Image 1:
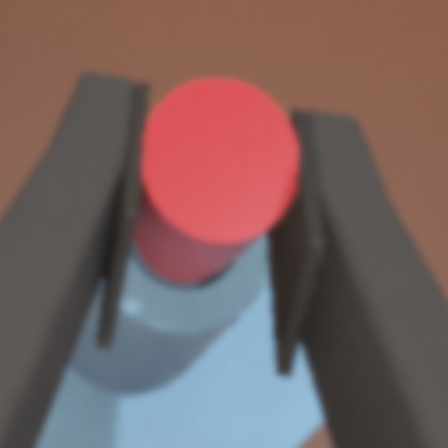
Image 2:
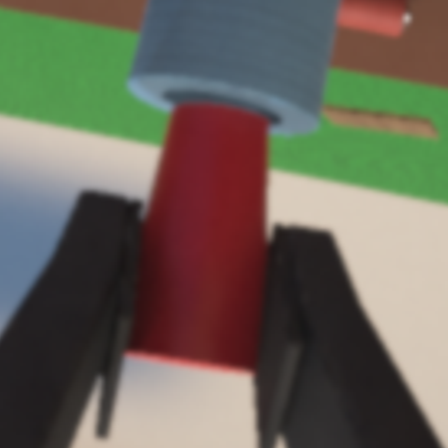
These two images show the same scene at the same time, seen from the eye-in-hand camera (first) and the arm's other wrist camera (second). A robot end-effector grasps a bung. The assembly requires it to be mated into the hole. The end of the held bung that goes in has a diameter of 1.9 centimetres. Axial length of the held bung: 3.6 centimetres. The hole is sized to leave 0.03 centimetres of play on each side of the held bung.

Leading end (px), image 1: (184, 227)
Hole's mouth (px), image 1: (183, 221)
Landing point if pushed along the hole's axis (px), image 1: (182, 230)
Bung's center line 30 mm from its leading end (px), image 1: (213, 170)
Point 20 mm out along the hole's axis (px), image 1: (211, 179)
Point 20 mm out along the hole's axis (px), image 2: (194, 237)
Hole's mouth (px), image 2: (221, 108)
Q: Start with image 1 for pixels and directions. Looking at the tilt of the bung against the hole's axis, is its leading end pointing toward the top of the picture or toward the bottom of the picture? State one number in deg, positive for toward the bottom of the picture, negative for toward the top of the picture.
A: -3
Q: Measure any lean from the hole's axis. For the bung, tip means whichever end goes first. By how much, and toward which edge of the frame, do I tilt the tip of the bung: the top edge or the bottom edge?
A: 3° toward the bottom edge
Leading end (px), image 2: (220, 117)
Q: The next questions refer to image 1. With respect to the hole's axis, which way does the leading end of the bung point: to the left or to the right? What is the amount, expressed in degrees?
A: Right, 4°
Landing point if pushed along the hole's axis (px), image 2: (222, 106)
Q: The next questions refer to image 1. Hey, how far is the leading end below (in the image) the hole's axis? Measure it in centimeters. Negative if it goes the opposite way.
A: 0.1
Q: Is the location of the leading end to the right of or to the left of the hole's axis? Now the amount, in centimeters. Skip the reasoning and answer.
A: 0.0 cm
